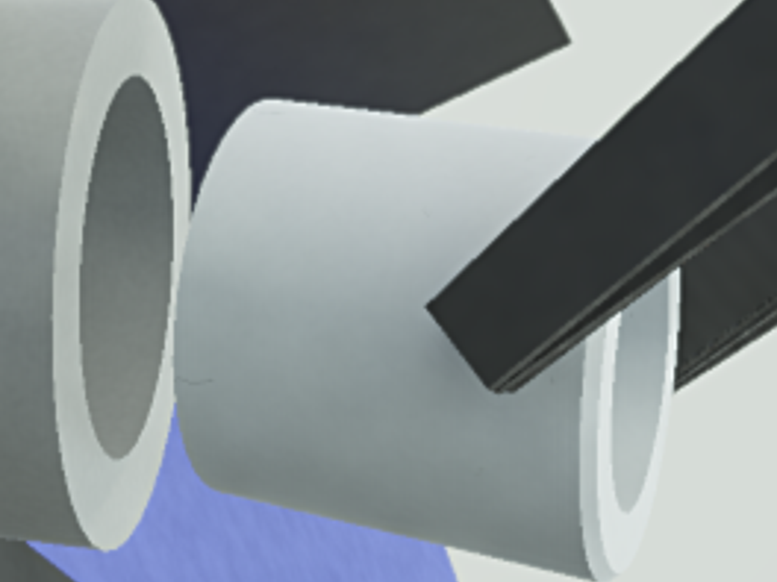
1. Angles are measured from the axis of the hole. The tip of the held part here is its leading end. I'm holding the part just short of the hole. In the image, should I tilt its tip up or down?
Down
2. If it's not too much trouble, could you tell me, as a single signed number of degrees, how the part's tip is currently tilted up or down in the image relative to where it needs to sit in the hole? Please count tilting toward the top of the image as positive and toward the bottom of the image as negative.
+5.2°
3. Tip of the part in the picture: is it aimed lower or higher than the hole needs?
higher
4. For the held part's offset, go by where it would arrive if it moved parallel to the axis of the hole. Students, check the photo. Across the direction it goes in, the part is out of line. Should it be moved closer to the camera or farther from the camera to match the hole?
Farther
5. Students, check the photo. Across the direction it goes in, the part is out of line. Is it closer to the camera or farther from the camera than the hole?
Closer
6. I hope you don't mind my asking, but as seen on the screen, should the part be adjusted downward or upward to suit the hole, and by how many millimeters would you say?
Upward, 1.5 mm
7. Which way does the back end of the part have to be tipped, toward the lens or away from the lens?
Away from the lens
